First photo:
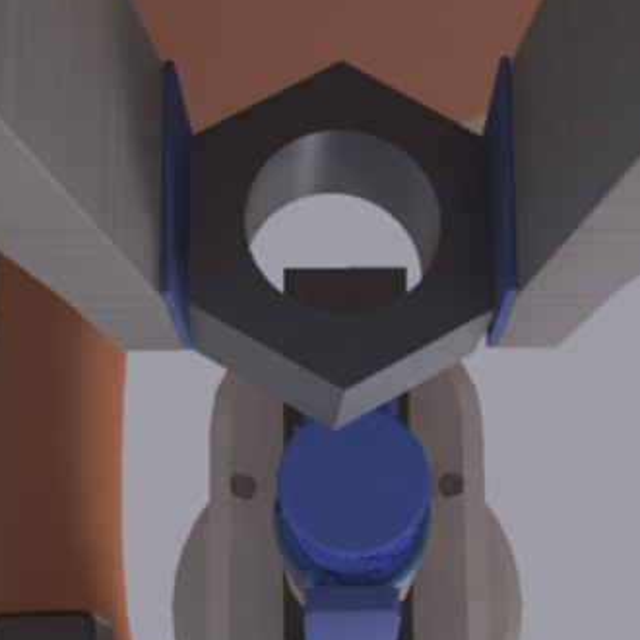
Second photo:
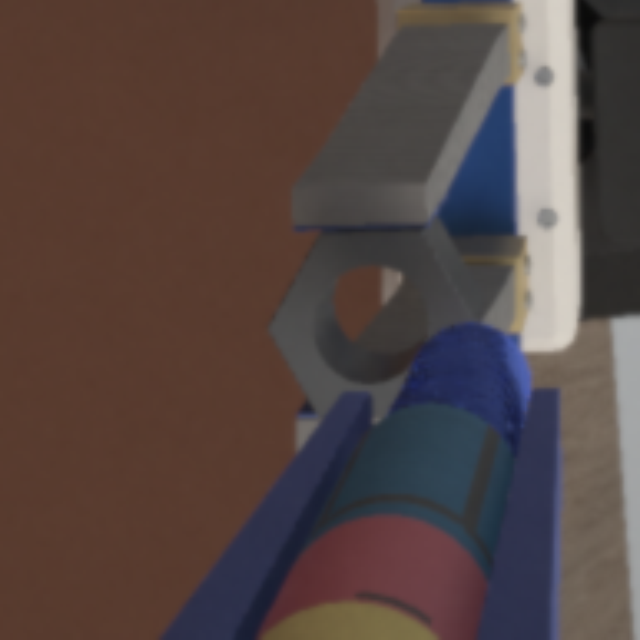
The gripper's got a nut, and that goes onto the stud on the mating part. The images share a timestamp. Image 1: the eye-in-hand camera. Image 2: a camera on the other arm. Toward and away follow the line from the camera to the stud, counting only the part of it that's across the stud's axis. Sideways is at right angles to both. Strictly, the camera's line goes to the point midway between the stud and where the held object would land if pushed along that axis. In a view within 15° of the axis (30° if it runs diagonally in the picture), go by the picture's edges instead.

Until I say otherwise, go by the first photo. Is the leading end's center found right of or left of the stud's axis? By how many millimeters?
2.0 mm left

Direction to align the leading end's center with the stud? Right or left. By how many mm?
2.0 mm right

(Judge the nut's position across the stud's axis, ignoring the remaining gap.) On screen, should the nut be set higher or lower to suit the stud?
lower

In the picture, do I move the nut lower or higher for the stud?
Move it lower in the picture.

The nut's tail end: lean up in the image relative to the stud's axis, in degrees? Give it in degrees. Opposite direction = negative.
3

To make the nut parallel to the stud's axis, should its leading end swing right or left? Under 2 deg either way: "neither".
Right

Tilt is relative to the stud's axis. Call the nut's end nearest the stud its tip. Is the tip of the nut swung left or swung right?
It's swung left.
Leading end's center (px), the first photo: (333, 275)
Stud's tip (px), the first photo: (353, 479)
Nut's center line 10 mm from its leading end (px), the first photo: (340, 236)
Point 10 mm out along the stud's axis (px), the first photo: (354, 461)
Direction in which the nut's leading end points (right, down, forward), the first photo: [-0.06, 0.25, 0.97]
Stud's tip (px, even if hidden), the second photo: (471, 380)
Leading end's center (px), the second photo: (370, 324)
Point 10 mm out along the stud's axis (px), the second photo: (481, 350)
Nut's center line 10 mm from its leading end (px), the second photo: (383, 305)
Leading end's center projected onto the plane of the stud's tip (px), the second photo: (343, 368)
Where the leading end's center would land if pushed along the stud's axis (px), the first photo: (334, 320)
